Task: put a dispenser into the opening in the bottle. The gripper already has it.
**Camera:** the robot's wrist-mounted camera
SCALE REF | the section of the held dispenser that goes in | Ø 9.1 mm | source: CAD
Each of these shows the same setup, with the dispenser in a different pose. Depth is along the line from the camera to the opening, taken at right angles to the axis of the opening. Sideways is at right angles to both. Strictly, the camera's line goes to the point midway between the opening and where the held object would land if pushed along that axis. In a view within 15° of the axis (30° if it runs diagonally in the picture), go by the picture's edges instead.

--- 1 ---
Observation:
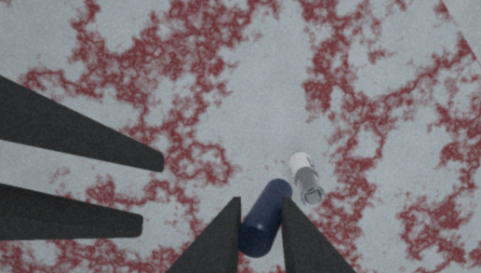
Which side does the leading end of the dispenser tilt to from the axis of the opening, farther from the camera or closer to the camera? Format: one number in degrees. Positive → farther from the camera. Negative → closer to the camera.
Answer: +4.4
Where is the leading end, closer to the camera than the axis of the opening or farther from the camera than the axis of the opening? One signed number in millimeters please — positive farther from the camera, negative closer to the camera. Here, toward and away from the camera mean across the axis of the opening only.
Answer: -20.3
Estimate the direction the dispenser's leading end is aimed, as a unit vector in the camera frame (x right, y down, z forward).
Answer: [0.17, -0.28, 0.95]
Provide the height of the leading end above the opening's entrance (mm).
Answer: 13.6 mm

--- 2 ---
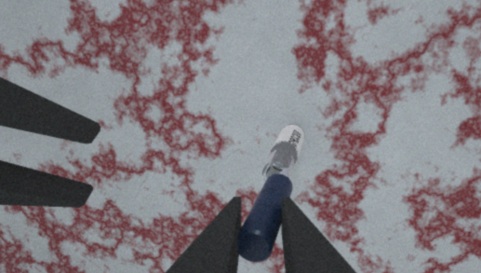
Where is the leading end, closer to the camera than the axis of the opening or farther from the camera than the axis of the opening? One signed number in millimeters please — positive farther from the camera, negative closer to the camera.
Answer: -5.2
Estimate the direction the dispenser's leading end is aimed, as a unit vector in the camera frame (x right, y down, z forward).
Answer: [0.17, -0.37, 0.91]
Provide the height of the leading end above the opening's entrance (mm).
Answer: 0.2 mm

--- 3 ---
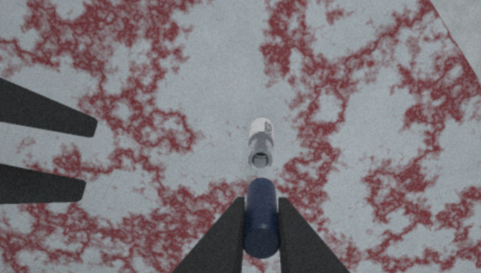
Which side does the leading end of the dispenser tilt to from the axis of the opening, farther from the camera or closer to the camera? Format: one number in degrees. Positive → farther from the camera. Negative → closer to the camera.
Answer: +4.7
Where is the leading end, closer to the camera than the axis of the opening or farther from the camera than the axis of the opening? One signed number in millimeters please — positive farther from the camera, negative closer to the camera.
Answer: +1.2
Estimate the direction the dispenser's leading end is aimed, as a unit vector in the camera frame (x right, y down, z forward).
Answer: [-0.04, -0.29, 0.95]
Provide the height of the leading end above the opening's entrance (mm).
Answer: 22.0 mm

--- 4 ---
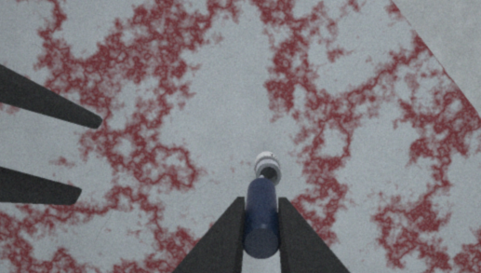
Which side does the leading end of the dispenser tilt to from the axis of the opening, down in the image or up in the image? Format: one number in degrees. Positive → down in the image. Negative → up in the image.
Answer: -10.0
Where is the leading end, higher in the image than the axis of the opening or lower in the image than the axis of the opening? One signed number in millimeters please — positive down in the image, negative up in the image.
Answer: -0.7
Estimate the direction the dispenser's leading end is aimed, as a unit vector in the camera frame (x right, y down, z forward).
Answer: [-0.04, -0.29, 0.95]
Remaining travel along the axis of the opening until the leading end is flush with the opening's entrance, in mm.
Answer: Hard to tell when looking along the axis: about 0 to 20 mm. A side view would settle it.

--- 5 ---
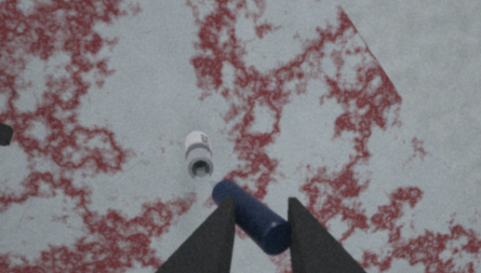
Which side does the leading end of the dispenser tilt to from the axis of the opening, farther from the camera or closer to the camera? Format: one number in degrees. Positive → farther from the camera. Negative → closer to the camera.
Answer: -1.7
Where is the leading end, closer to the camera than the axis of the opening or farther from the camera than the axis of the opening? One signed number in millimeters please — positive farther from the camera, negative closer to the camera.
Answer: +0.6
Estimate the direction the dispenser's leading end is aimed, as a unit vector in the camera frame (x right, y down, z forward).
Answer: [-0.48, -0.26, 0.84]
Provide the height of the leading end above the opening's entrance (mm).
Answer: 20.9 mm

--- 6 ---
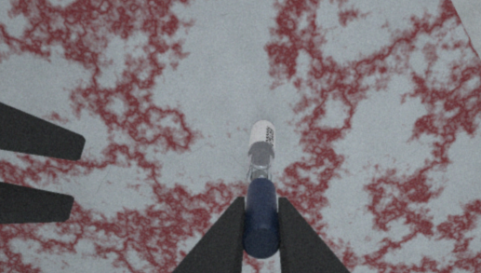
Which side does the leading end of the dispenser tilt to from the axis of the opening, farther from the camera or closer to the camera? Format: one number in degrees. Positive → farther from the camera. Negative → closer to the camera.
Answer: +9.9
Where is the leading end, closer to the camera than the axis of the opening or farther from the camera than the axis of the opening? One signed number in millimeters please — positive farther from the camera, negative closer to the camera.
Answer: -4.9
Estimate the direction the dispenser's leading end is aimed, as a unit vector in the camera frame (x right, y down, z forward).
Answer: [-0.04, -0.29, 0.95]
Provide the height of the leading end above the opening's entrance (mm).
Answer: 7.5 mm

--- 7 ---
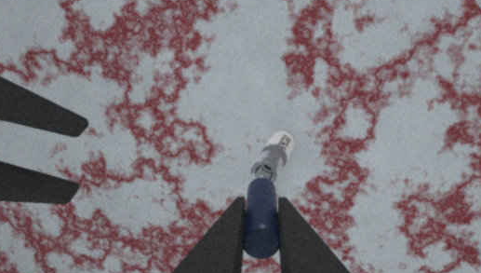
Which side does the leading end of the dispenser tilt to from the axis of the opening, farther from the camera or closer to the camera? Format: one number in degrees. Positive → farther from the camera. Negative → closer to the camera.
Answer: +6.2
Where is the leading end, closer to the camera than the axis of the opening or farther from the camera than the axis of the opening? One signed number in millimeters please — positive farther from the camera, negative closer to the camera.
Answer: +1.6
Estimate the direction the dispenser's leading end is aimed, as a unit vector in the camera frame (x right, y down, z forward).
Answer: [-0.04, -0.29, 0.95]
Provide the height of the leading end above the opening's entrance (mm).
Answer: 1.0 mm

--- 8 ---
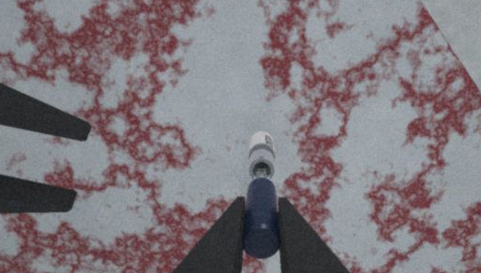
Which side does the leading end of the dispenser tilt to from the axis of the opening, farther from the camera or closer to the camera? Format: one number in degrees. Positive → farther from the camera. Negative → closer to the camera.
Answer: 0.0
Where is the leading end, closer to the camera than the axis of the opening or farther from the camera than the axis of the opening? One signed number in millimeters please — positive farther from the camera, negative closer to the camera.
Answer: 0.0
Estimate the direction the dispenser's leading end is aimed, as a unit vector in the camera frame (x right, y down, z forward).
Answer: [-0.04, -0.29, 0.95]
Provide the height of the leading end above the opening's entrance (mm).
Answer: 10.8 mm
